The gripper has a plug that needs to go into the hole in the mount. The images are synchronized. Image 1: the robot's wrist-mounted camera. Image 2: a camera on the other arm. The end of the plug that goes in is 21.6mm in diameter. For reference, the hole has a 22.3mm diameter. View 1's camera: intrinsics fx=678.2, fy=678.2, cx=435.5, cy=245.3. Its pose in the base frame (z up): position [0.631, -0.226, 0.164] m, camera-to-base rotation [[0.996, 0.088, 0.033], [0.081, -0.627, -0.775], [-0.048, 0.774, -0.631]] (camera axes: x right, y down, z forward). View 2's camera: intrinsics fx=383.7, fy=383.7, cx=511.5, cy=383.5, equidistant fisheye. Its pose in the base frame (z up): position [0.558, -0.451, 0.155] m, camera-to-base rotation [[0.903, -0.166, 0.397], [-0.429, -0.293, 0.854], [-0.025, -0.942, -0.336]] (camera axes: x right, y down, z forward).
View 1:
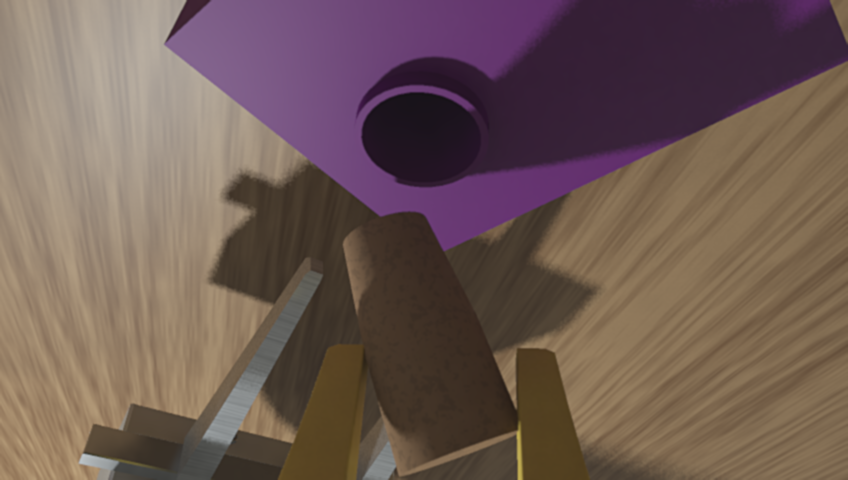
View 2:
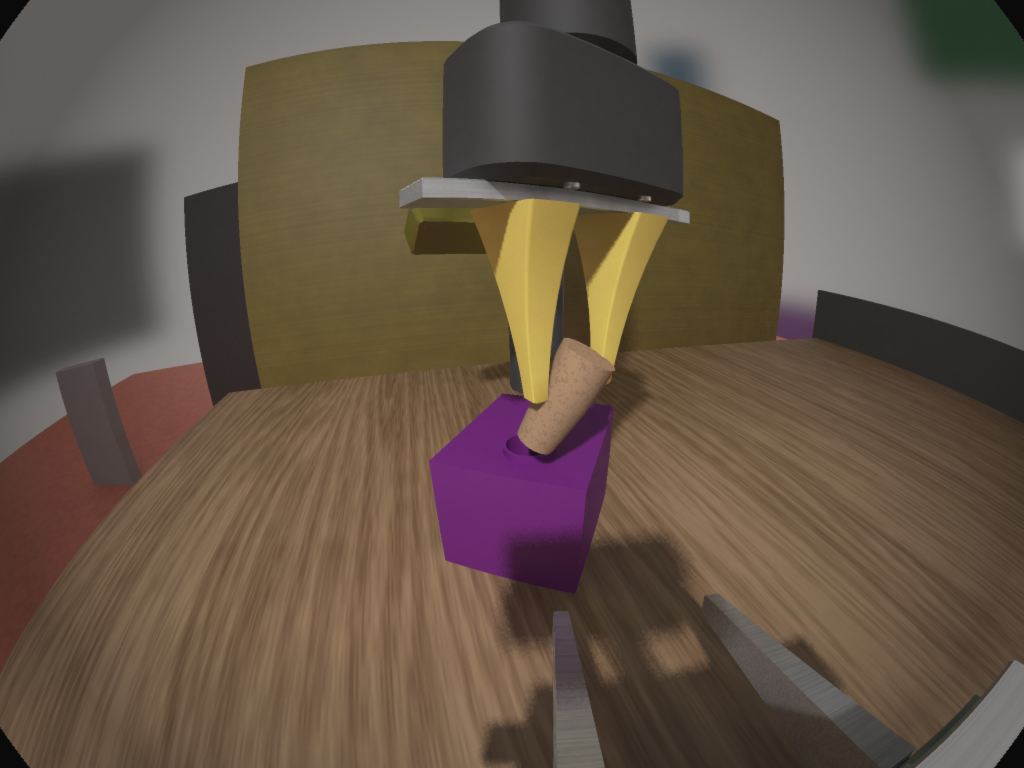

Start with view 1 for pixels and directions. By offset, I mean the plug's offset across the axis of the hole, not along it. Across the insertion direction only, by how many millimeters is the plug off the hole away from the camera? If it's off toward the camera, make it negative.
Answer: +15.5 mm
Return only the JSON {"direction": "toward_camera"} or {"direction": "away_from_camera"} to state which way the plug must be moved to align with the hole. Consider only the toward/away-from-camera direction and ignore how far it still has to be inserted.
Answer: {"direction": "toward_camera"}
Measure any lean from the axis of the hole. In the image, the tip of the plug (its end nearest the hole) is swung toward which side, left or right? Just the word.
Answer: left
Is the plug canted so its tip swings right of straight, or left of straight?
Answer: Left
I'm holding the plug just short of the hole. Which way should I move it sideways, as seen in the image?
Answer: Right.
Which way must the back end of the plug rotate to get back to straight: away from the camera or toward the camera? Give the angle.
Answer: Toward the camera, 16°
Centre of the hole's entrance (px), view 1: (421, 140)
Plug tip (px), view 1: (385, 233)
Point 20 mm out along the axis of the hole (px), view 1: (413, 221)
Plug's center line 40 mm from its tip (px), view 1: (456, 435)
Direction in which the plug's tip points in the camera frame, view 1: [-0.33, -0.88, 0.33]
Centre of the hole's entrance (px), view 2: (529, 443)
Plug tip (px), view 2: (535, 440)
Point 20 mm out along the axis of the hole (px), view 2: (529, 404)
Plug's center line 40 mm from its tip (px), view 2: (585, 360)
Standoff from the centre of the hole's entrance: 10.2 mm
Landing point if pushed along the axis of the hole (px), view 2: (535, 461)
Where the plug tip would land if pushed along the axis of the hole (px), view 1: (390, 194)
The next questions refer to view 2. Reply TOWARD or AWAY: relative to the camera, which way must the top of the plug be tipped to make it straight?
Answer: AWAY
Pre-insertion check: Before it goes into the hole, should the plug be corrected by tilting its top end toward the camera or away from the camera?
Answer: Its top end should be tilted 3° away from the camera.
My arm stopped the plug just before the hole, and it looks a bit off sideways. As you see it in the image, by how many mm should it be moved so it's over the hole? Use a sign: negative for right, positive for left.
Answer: +2.6 mm
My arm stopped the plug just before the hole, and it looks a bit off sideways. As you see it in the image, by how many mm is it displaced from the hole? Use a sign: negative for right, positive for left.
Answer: -2.6 mm
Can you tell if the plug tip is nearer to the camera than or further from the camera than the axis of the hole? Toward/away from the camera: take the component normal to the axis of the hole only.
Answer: Nearer
